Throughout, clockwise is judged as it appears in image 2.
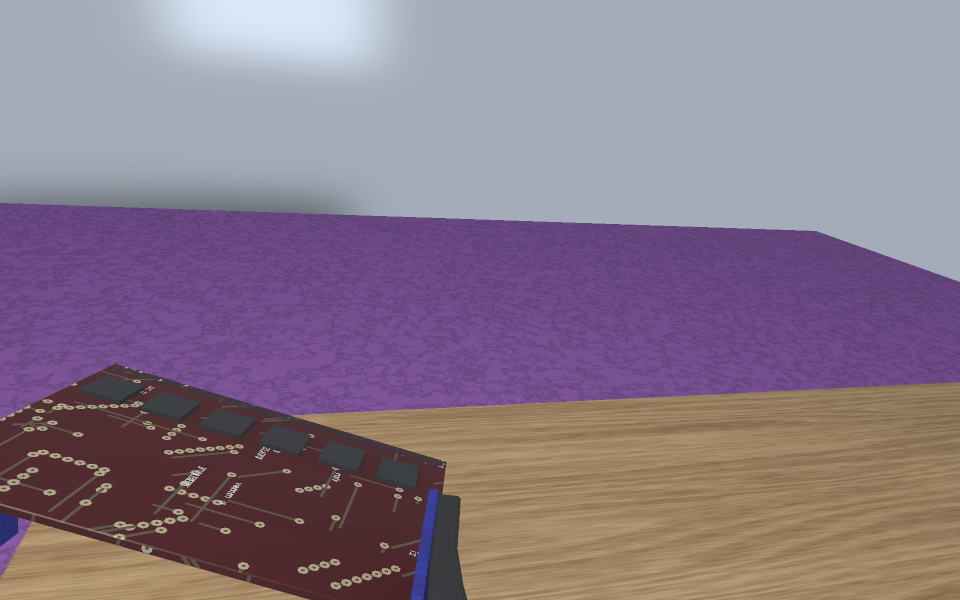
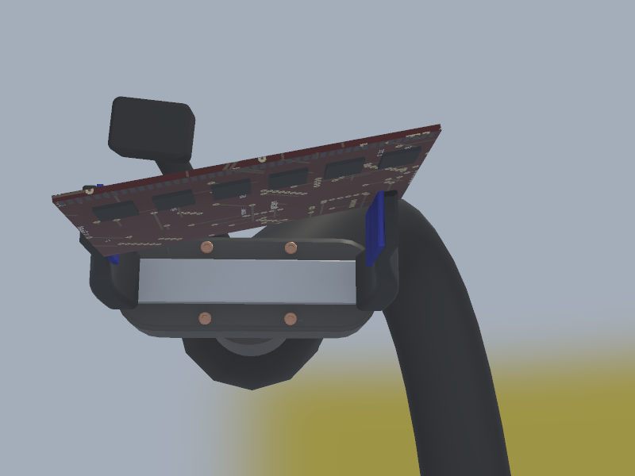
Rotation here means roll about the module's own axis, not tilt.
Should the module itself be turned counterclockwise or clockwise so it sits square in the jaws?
Clockwise
